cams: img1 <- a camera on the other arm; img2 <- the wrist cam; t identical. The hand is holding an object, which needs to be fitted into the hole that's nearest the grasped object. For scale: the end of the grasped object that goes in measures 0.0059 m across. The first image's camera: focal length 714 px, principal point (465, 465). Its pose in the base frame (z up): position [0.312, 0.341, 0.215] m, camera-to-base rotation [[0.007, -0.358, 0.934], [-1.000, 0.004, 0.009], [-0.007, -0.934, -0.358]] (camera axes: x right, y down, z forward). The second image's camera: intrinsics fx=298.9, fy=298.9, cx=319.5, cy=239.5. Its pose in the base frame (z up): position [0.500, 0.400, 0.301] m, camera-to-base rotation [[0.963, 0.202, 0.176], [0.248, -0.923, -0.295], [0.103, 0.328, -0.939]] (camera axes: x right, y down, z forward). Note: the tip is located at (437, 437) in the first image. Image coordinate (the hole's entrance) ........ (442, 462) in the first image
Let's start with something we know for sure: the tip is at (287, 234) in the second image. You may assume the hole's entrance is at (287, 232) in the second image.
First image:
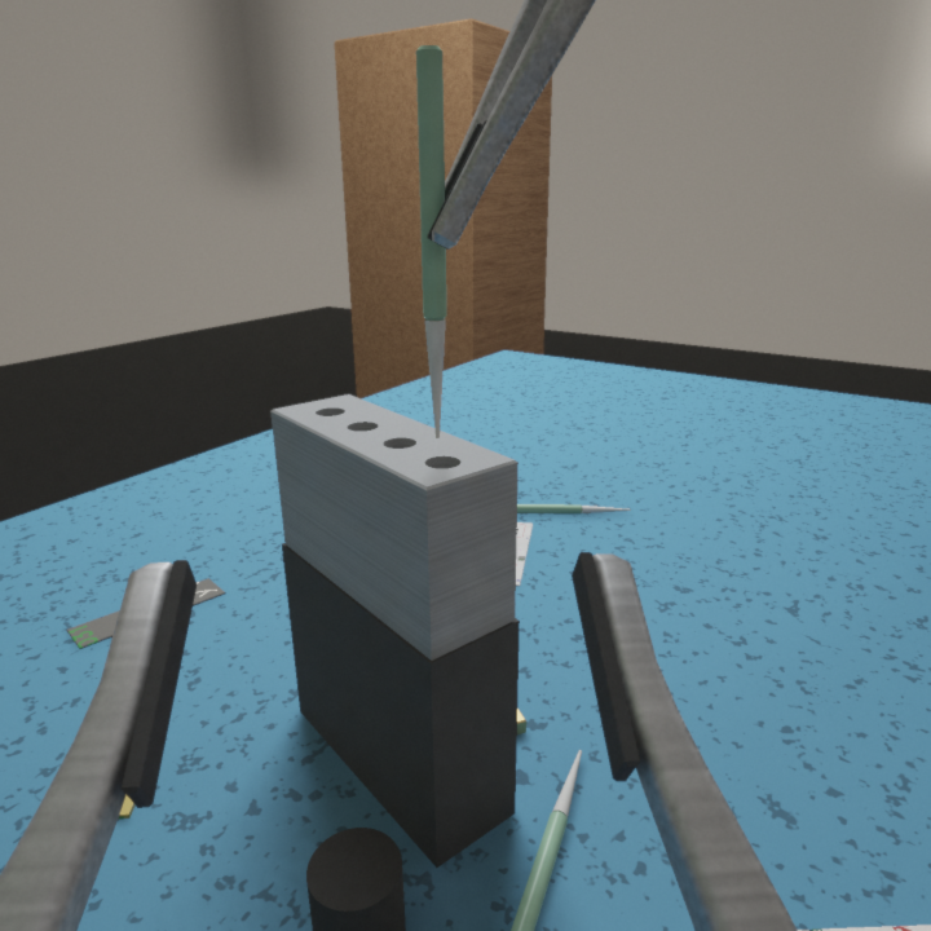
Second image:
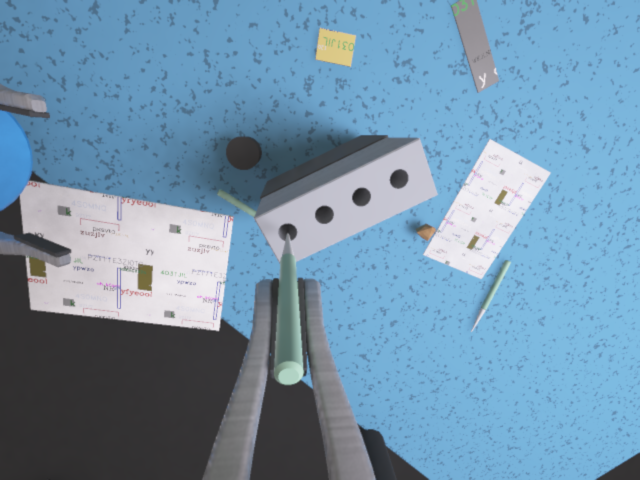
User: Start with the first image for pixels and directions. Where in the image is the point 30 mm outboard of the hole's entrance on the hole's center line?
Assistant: (440, 363)
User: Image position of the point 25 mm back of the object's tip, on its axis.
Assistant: (435, 353)
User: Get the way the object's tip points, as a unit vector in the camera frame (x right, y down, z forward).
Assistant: [0.01, 0.93, 0.36]
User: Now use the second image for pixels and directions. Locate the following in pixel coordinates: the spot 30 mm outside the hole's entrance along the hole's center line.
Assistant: (287, 251)
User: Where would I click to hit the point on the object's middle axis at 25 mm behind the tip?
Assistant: (287, 251)
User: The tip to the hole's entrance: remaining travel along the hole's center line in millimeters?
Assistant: 8 mm
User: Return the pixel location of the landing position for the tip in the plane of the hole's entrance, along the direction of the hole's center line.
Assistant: (287, 230)
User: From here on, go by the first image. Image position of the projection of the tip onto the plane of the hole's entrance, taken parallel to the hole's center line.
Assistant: (438, 462)
